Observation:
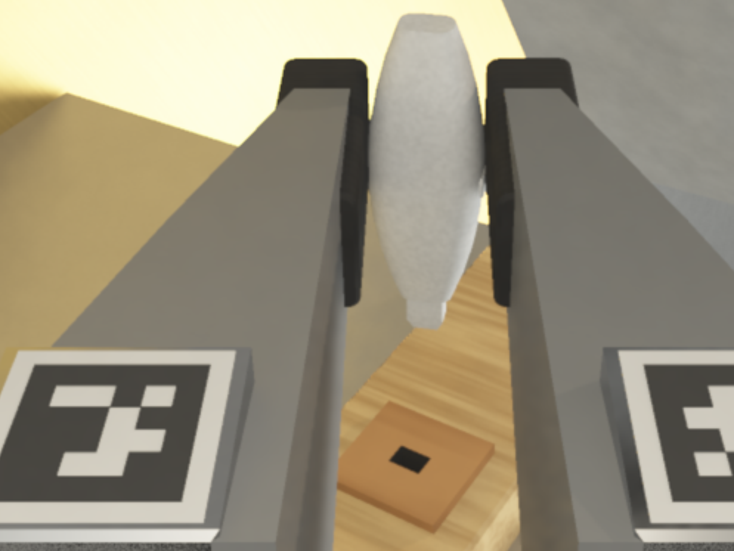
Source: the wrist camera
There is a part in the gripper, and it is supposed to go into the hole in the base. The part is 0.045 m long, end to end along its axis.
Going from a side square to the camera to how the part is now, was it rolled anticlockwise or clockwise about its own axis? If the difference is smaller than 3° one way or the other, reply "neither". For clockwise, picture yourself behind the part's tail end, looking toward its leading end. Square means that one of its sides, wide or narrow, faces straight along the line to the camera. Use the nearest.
clockwise
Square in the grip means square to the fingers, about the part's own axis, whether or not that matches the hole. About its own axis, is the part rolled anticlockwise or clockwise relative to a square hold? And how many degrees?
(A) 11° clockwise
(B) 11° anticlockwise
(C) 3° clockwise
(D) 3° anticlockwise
A
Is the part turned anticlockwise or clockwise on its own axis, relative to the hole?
anticlockwise
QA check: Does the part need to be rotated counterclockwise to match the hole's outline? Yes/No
No
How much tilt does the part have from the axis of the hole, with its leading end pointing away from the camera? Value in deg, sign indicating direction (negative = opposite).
-1
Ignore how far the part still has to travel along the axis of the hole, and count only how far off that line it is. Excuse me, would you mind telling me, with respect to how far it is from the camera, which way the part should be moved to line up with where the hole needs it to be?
Nearer the camera
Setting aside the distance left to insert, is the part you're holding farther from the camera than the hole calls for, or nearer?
Farther
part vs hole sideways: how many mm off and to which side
4.6 mm, right
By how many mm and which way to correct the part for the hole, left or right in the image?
4.6 mm left
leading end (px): (426, 323)
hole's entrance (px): (409, 459)
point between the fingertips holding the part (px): (427, 109)
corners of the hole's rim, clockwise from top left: (401, 445), (431, 458), (418, 474), (388, 460)
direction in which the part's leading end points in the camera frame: [0.00, 0.84, 0.54]
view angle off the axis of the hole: 43°
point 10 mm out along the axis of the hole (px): (402, 407)
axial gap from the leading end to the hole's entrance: 18.8 mm
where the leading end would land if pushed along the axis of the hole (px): (437, 422)
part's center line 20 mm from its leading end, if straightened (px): (413, 204)
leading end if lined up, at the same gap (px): (396, 359)
